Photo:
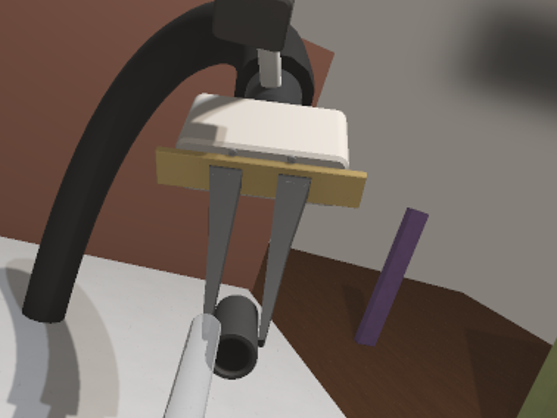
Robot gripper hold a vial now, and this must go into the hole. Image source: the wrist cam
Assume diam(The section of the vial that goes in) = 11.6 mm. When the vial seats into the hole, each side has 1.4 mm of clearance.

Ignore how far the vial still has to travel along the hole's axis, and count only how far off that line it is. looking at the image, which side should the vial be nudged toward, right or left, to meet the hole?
right
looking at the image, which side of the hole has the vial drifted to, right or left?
left
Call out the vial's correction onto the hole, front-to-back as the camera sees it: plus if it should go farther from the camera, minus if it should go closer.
+11.6 mm
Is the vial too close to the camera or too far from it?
Too close
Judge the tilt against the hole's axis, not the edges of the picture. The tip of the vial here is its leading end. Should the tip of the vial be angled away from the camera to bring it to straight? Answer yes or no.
yes
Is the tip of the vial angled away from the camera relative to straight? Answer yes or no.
no
